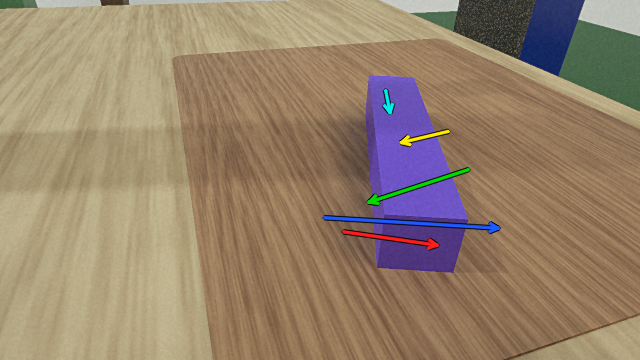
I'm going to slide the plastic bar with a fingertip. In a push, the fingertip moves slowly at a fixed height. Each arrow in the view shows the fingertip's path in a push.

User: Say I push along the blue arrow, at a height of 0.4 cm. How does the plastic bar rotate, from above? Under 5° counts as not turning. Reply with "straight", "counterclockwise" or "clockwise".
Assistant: counterclockwise

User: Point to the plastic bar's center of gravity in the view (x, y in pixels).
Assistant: (400, 148)
